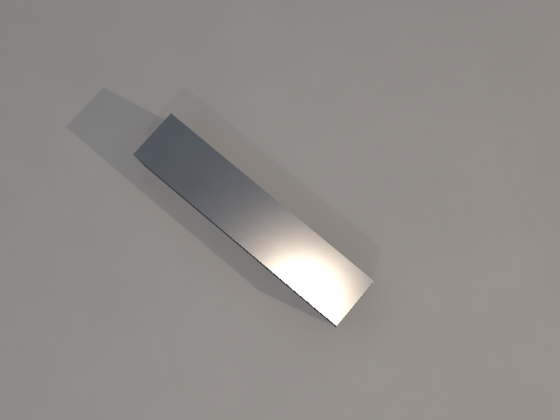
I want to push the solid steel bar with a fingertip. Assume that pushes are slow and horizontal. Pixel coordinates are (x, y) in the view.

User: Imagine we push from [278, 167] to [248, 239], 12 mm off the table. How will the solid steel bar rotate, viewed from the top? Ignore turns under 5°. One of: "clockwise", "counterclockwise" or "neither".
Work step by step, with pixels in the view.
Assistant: In the view, it goes mostly down.
The center of mass is at [254, 221].
The push's line passes through the center of mass.
Pushing down, through the center of mass, slides it with almost no turn.
Answer: neither
